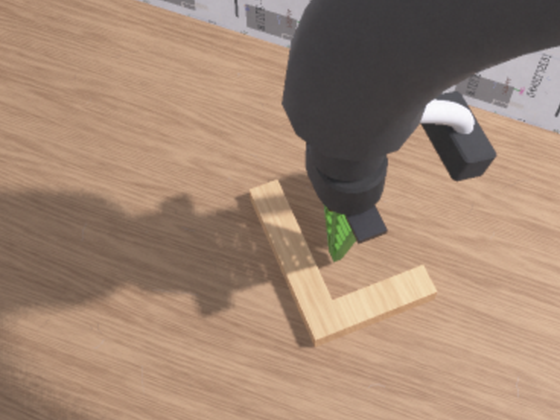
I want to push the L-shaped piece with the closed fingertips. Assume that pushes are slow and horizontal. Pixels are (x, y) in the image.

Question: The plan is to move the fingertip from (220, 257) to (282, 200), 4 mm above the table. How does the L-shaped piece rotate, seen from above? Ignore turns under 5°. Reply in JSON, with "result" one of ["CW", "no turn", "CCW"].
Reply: {"result": "CW"}
